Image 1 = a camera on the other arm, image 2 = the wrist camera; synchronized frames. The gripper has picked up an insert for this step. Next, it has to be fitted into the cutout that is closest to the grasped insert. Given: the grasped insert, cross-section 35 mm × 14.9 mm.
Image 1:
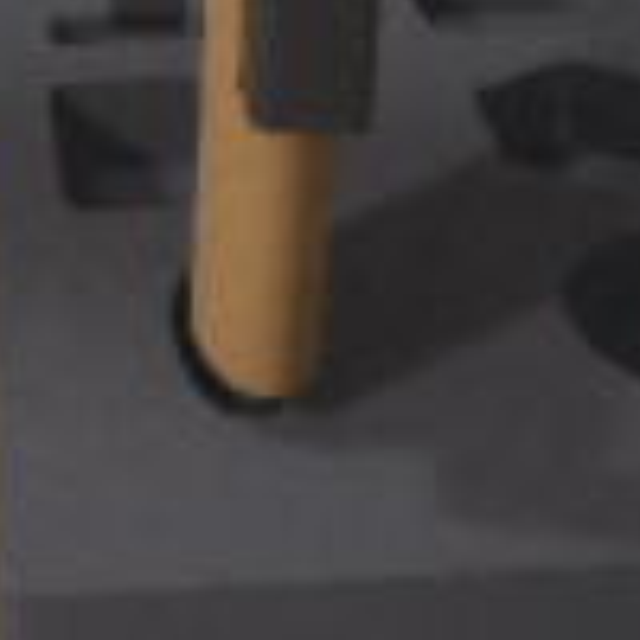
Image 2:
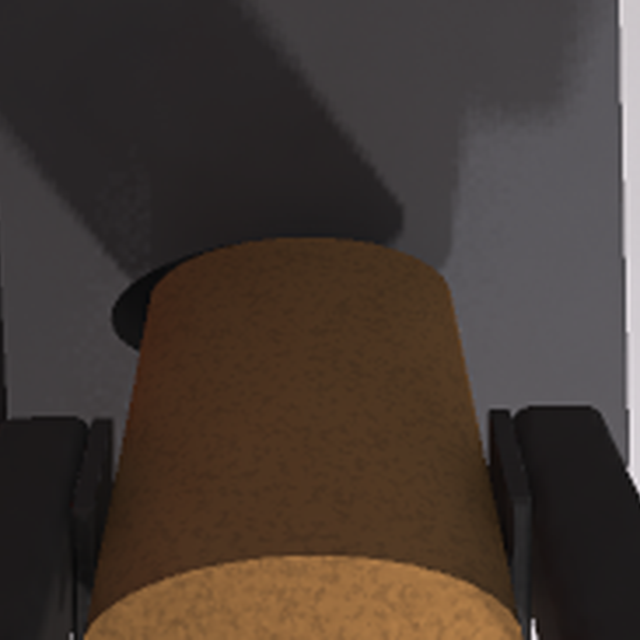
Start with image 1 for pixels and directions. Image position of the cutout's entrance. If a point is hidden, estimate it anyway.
x=233, y=332
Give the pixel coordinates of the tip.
x=254, y=324
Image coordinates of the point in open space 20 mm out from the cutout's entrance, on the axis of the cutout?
x=237, y=191
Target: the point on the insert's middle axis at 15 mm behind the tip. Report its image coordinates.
x=261, y=209
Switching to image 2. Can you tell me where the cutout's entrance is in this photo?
x=261, y=302
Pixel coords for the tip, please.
x=301, y=301
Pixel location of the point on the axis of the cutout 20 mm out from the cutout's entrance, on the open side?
x=279, y=398
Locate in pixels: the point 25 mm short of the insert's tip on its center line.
x=301, y=416
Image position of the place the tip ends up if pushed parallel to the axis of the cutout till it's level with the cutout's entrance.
x=297, y=283
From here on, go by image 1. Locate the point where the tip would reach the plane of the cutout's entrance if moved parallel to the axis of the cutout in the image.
x=252, y=352
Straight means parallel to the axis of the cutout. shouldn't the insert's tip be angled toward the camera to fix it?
no
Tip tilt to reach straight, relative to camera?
7° away from the camera.
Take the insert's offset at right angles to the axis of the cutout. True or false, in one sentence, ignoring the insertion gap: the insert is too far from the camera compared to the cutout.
False, it is not too far from the camera.
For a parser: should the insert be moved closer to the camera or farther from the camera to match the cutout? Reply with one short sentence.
It should be moved farther from the camera.
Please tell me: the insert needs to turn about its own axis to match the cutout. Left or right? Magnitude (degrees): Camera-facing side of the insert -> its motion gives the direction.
2° right
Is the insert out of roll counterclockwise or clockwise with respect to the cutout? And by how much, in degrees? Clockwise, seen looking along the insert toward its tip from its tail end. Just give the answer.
2° clockwise
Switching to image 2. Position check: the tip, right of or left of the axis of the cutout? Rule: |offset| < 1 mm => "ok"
right
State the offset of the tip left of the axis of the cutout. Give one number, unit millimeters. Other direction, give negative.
-4.5
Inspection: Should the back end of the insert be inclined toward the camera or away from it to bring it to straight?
The back end should be inclined 4° away from the camera.
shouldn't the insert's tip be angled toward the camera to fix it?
yes
